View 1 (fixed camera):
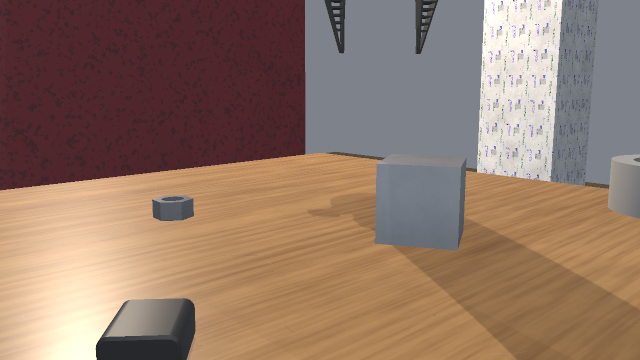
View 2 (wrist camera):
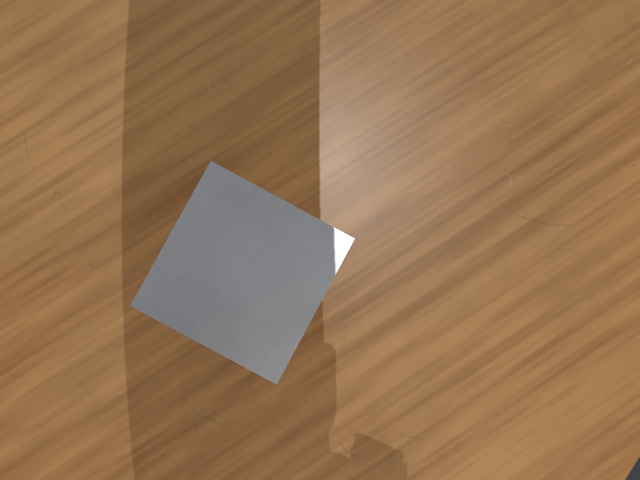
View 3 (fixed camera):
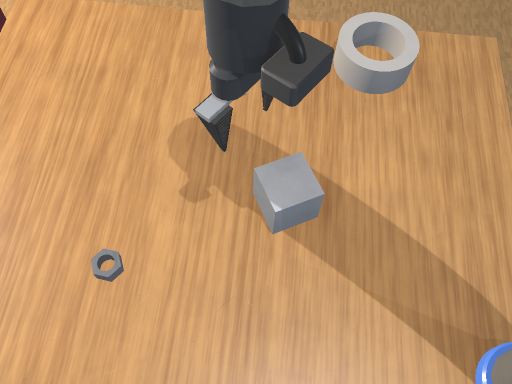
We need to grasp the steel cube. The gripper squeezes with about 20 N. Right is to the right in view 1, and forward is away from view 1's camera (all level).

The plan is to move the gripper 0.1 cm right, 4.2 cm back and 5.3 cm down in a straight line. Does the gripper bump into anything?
No.
